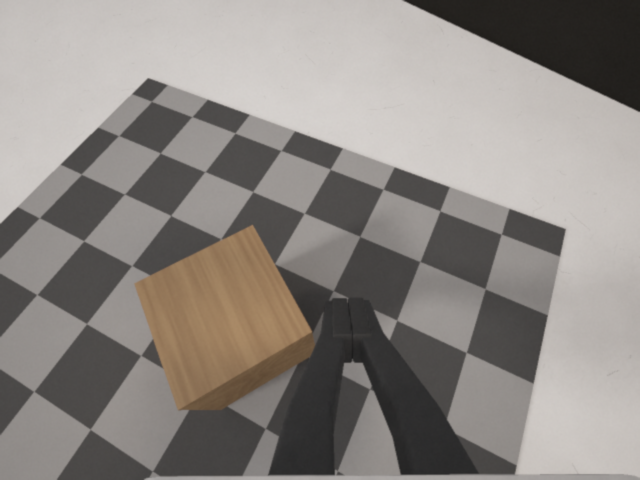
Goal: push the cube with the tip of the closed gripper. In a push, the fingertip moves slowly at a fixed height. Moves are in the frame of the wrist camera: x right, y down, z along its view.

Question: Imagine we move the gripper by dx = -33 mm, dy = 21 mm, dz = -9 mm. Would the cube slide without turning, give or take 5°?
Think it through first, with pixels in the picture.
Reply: The push goes from [347, 309] to [279, 356].
In the picture, it goes mostly left.
The center of mass is at [236, 322]. Projected to the push's height, it's at [230, 316].
The push's line passes below the center of mass.
Pushing left, below the center of mass, turns it clockwise.
Answer: No

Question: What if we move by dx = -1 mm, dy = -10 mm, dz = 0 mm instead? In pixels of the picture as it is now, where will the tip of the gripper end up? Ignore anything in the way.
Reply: [345, 290]

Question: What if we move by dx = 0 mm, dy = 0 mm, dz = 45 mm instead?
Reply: [341, 295]

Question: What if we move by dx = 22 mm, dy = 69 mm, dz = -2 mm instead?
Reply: [391, 449]

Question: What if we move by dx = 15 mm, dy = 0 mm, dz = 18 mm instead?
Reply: [372, 303]

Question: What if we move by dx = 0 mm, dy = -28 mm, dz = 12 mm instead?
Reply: [345, 253]
